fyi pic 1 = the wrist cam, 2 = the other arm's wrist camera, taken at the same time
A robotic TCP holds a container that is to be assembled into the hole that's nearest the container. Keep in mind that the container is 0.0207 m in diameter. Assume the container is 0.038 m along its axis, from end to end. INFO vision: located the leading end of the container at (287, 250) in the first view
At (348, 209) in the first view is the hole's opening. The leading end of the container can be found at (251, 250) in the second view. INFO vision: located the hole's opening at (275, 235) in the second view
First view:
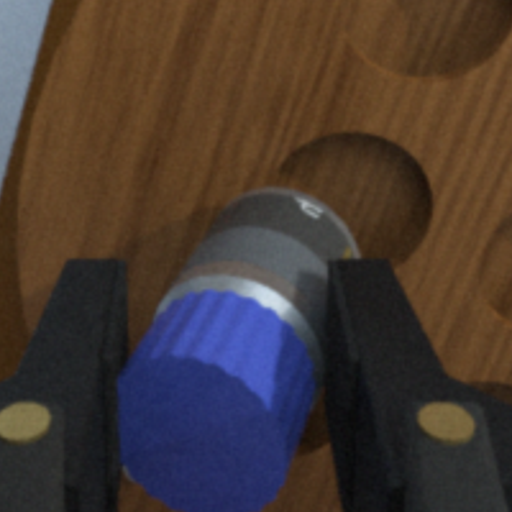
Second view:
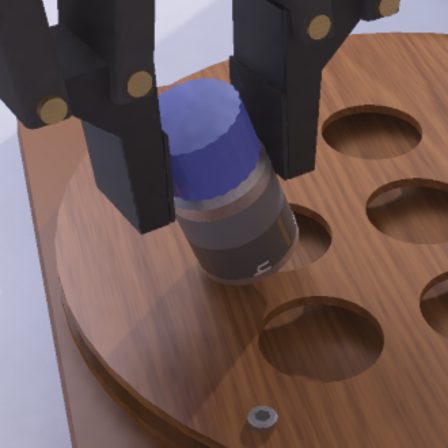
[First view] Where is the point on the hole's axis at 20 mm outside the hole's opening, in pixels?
(370, 294)

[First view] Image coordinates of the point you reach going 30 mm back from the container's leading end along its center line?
(217, 391)

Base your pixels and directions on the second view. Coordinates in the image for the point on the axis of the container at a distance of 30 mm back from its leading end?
(202, 145)

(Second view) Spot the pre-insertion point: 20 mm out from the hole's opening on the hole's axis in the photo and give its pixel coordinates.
(274, 154)

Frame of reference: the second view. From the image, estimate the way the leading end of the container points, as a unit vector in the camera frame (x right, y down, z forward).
[0.31, 0.70, 0.64]

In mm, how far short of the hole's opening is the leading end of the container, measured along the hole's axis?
2.8 mm

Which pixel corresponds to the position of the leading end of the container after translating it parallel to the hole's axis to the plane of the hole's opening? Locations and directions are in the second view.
(251, 261)

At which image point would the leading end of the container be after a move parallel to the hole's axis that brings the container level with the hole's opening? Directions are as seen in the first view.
(285, 239)

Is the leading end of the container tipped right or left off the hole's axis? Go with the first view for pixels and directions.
right

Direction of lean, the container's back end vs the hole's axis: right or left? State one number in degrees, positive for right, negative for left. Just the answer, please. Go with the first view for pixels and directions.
-18

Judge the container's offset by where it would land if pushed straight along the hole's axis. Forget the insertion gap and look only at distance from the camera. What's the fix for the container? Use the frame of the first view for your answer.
Move it toward the camera.

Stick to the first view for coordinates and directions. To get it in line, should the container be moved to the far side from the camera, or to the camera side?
To the camera side, 2.7 mm.

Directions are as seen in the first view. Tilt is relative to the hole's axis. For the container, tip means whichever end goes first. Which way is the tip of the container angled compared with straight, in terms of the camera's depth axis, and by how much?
Away from the camera, 4°

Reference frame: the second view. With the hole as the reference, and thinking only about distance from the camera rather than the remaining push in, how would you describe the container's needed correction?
Further from the camera

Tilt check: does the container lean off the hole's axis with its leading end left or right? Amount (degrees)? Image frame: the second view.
right, 16°
